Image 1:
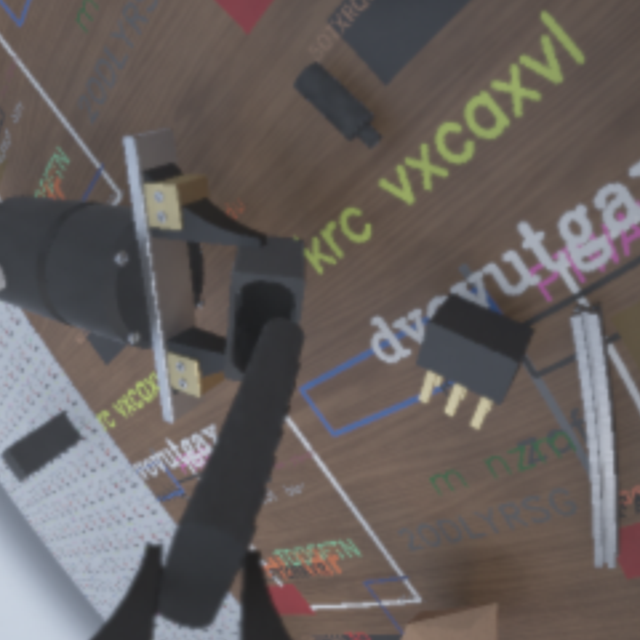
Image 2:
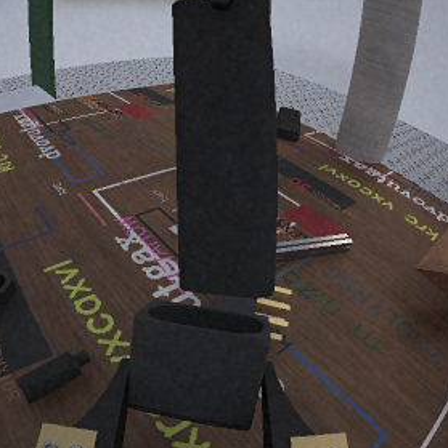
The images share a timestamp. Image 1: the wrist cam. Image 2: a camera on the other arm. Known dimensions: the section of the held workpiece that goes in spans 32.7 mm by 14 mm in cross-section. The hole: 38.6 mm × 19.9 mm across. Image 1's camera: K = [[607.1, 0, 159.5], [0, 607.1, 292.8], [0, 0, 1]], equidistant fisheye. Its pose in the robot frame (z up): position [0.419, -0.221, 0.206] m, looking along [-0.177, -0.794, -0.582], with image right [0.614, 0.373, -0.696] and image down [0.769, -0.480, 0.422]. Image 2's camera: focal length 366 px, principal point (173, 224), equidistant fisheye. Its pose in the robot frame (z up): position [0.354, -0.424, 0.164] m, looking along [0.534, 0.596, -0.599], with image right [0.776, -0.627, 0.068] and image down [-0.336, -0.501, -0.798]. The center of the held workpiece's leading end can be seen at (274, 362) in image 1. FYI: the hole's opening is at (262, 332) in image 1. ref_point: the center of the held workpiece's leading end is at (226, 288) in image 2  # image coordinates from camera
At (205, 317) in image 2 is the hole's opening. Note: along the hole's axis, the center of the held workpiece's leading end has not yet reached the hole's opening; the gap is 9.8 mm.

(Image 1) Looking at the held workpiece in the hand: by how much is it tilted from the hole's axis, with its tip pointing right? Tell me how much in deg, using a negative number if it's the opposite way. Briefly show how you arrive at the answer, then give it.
Tip at (274, 362)
50 mm back along its center line: (245, 448)
If it were straight, that would be at (264, 468)
The difference has a component of 21.6 px left
At about 3.82 px/mm, that's 21.6 / 3.82 = 5.7 mm
Its rear end leans asin(5.7 / 50) = 7° that way, so its tip points right
=> 7
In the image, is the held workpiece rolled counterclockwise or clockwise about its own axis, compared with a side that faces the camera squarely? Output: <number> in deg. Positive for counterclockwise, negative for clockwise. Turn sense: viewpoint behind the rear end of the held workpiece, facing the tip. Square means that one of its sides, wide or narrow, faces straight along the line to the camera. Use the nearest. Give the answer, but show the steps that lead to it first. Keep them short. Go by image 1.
Across its tip, its midline runs from (254, 356) to (294, 369)
Square to the camera, that would run from (254, 356) to (294, 369)
So it's rolled about 0°
=> 0
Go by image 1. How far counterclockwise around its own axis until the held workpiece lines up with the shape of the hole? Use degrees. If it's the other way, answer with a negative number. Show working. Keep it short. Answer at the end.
Across its tip, its midline runs from (254, 356) to (294, 369)
Matched to the hole, that would run from (254, 359) to (295, 366)
So it's rolled about 10° clockwise
=> 10
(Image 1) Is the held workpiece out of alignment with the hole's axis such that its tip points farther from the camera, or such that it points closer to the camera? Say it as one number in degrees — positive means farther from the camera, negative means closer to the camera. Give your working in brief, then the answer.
If it were straight, the held workpiece would be seen about 34° from end-on
It's seen about 28° from end-on
Its rear end leans 34 - 28 = 6° closer to the camera, so its tip points farther from the camera
=> 6
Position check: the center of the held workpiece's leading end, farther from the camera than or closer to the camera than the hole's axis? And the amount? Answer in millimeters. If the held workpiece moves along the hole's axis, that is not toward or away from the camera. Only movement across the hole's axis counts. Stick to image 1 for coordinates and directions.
5.2 mm farther
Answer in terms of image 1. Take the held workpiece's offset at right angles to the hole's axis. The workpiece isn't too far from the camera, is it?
Yes, it is.
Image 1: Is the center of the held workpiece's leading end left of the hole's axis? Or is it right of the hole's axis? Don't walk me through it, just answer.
Right
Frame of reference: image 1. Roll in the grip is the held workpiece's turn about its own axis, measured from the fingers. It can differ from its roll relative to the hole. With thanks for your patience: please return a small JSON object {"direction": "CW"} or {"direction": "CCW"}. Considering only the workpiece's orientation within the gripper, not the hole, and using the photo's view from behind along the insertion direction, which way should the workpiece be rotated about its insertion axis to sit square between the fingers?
{"direction": "CCW"}
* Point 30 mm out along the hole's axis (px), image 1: (256, 384)
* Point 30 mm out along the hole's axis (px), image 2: (217, 228)
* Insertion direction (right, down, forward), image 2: [-0.11, 0.99, 0.07]
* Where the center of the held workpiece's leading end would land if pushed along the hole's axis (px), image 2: (222, 315)
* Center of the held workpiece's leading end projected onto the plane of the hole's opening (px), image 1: (276, 346)
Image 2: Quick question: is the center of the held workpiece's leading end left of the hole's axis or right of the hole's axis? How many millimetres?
5.6 mm right
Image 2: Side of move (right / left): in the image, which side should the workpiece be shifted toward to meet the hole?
Left
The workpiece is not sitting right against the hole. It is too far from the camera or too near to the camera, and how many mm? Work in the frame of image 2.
Too far from the camera, by 4.6 mm.
